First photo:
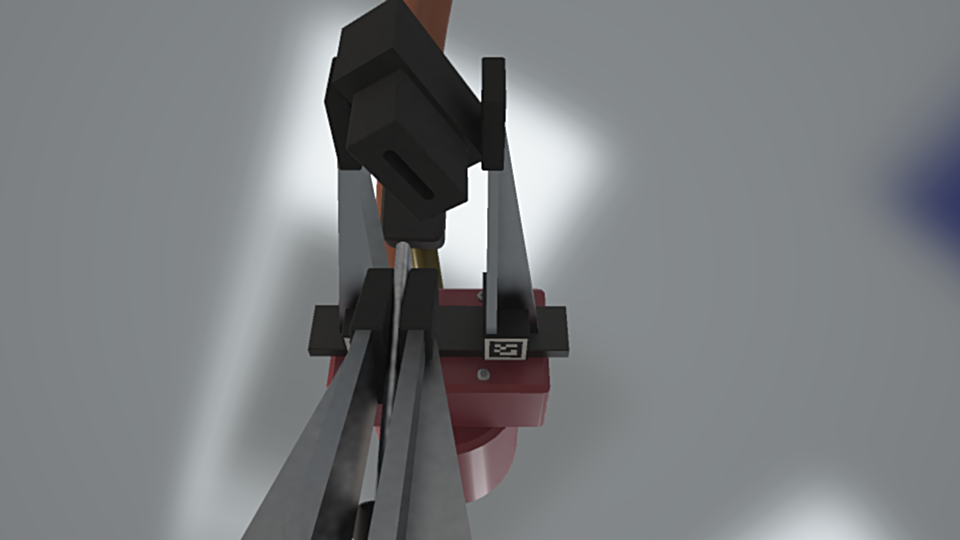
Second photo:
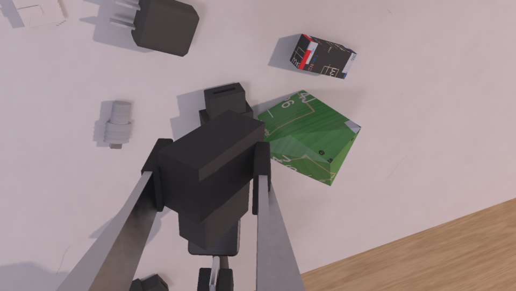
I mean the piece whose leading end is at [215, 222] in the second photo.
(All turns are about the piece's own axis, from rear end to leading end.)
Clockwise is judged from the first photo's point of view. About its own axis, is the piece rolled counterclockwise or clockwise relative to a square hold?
counterclockwise
